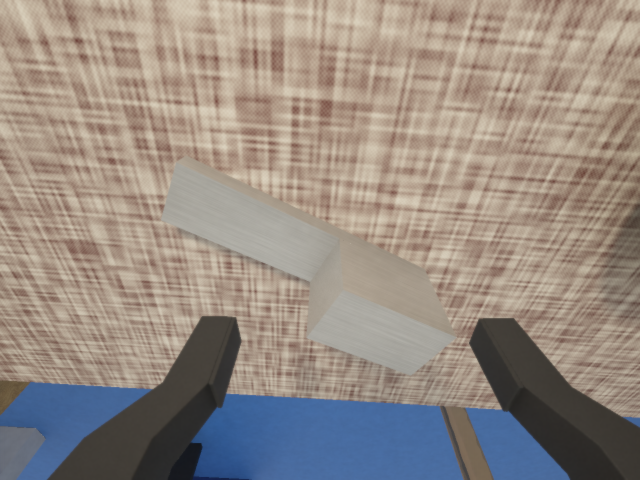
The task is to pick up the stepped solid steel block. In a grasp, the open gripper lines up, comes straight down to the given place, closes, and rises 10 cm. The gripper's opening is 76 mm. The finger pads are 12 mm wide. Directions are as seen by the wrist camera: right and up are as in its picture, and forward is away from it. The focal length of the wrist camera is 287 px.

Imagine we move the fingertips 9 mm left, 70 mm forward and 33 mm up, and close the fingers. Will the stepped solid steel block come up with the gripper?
No
